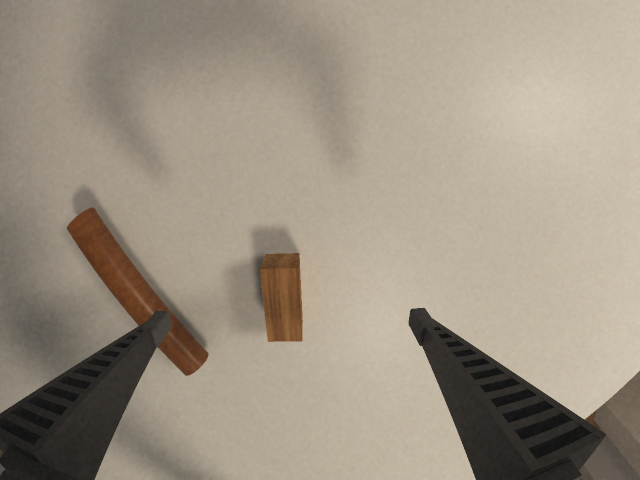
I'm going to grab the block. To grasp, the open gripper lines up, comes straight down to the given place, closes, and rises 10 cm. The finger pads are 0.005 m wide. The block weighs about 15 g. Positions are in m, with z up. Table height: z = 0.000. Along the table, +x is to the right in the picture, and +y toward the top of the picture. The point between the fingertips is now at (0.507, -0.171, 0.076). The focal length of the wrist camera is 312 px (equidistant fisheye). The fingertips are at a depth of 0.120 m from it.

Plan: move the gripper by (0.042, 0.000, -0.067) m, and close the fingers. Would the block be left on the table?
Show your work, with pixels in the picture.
Open fingertips: (281, 263) and (440, 258)
Their height above the table: 0.009 m
Way in: a finger hits the block at (267, 268).
Answer: Yes.

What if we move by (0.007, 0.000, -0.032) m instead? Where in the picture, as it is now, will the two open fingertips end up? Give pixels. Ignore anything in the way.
(206, 287) and (403, 283)

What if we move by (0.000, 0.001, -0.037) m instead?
(197, 280) and (388, 277)

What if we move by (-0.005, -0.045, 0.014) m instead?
(174, 415) and (392, 418)

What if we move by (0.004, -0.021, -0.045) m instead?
(213, 310) and (387, 308)
